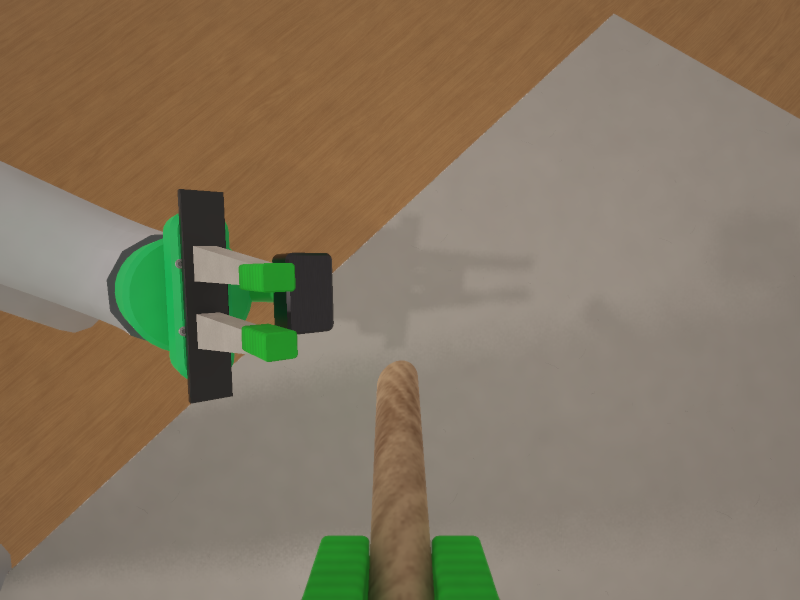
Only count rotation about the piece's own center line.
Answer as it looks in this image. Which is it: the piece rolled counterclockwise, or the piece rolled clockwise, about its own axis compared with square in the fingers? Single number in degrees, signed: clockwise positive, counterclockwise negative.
14

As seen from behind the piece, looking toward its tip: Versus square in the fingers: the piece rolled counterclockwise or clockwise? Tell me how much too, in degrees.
14° clockwise

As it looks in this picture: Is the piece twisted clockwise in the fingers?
yes

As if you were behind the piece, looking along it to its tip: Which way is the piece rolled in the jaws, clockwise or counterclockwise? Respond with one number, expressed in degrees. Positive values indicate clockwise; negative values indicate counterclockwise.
14
